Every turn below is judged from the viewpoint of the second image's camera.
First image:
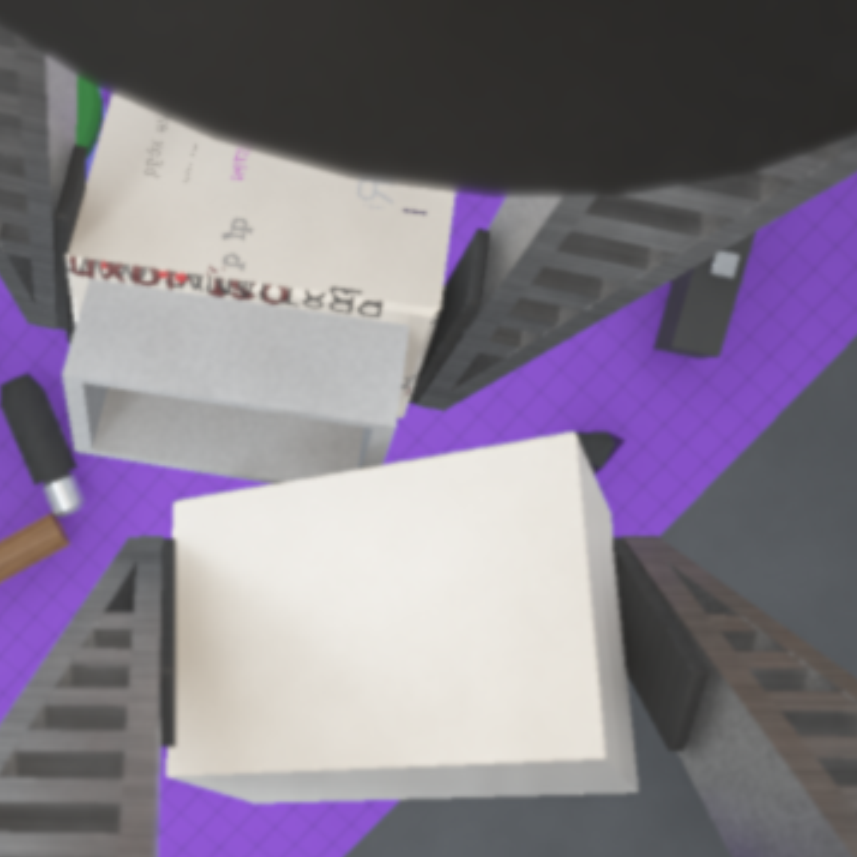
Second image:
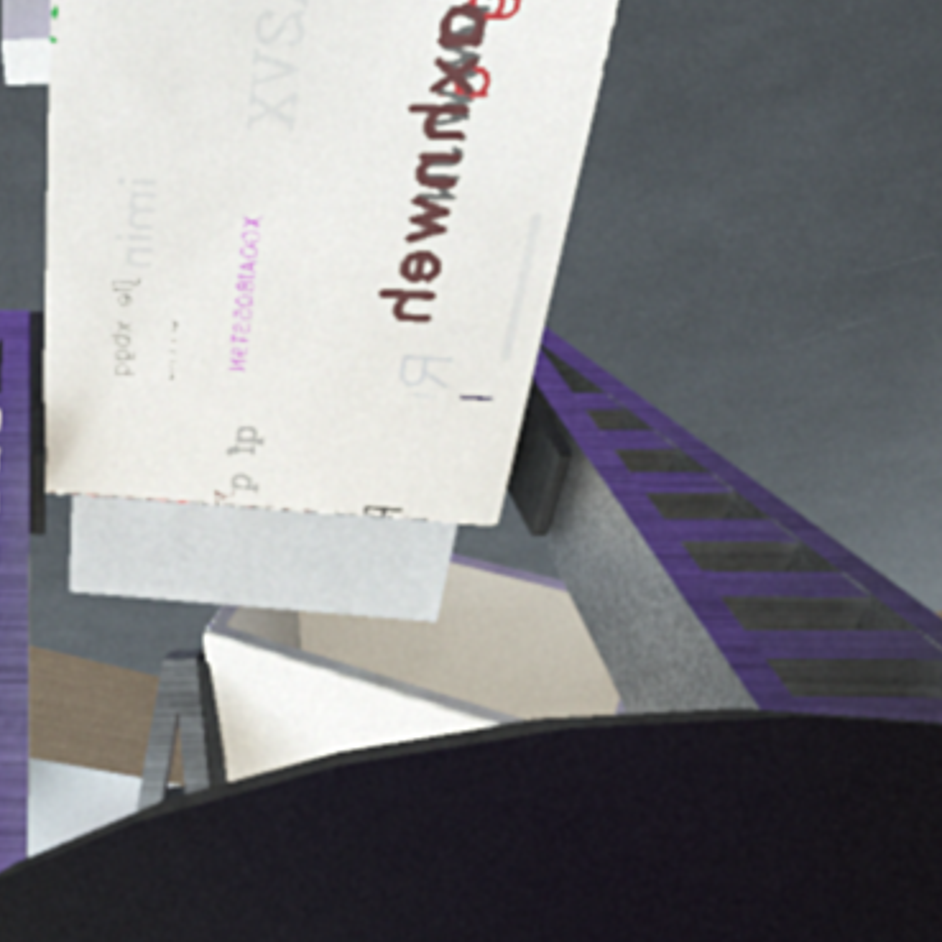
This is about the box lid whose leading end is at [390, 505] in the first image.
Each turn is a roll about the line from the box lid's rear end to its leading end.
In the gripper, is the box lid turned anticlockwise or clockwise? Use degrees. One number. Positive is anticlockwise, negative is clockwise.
-27
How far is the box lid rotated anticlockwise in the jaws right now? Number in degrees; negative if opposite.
-27
